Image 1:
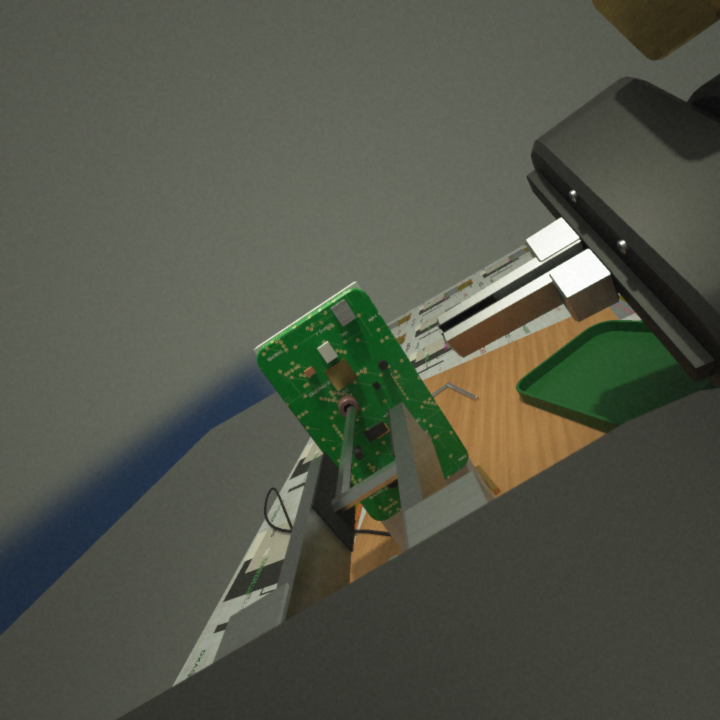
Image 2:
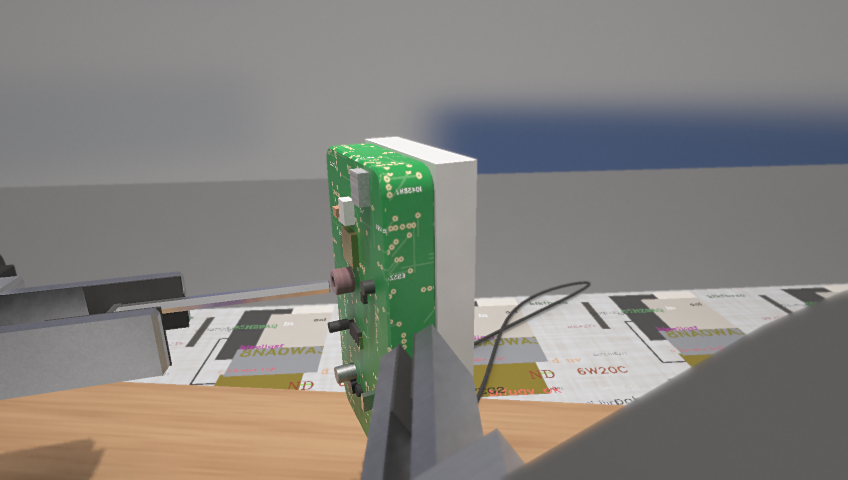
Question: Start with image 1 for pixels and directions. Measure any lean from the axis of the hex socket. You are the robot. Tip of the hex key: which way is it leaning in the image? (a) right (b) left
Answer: a
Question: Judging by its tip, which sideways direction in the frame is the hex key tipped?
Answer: Right
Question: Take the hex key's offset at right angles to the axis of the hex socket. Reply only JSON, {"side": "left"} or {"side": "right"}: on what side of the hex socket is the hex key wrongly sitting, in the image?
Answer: {"side": "right"}
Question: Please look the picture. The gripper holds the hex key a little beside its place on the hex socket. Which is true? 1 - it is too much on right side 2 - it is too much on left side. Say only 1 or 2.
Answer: 1
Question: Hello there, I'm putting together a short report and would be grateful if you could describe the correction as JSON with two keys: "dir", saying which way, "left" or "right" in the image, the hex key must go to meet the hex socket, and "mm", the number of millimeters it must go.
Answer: {"dir": "left", "mm": 1.0}
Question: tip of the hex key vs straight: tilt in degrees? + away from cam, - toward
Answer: -3°
